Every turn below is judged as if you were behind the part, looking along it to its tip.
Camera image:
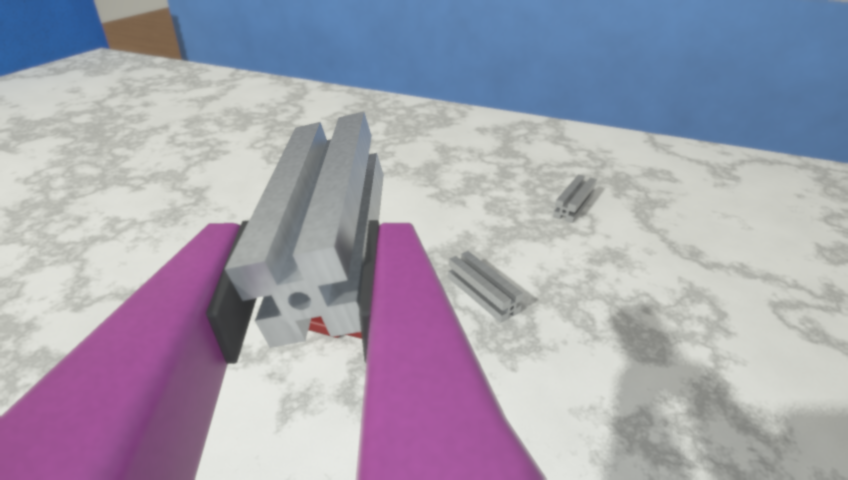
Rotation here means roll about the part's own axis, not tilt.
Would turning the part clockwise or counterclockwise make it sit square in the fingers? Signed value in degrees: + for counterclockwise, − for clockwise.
-13
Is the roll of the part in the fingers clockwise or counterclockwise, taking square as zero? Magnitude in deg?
13° counterclockwise
